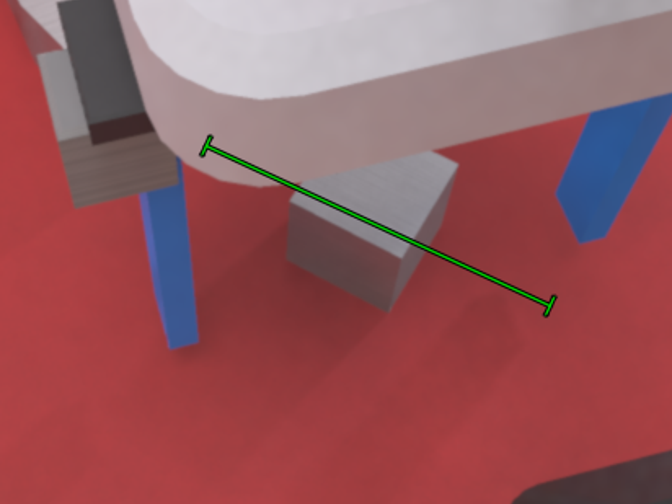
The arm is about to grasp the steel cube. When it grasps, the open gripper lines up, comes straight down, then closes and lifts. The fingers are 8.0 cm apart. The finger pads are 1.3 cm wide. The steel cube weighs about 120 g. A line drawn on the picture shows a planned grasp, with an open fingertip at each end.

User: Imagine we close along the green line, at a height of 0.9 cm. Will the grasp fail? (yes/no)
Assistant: no
